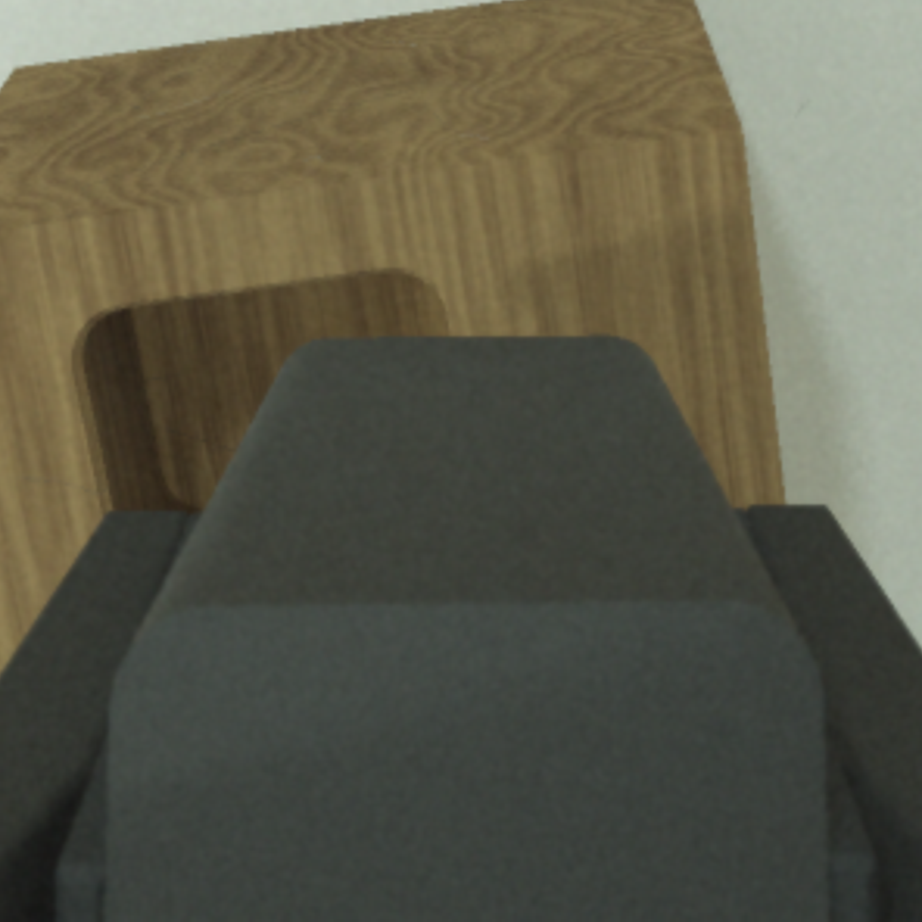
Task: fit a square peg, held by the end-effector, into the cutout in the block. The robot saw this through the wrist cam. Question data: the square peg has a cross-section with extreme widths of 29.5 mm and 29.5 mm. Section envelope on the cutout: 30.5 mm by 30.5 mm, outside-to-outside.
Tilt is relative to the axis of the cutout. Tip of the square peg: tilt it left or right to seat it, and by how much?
Left by 2°
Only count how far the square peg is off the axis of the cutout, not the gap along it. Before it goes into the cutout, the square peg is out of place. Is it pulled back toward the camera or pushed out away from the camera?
Pulled back
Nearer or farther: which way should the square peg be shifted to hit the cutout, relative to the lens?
Farther
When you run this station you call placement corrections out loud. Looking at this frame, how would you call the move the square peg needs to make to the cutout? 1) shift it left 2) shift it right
1
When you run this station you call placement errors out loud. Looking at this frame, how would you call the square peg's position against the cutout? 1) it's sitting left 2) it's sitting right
2
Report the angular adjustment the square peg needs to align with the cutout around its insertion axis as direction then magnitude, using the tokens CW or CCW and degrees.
CCW 8
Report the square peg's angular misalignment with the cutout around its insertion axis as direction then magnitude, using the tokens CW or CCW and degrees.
CW 8
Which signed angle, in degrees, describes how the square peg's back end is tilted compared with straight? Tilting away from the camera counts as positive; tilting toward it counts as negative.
-19°
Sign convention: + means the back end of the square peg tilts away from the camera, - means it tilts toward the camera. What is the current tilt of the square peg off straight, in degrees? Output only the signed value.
-19
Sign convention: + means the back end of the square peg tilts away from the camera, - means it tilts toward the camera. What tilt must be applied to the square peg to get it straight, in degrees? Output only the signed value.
+19
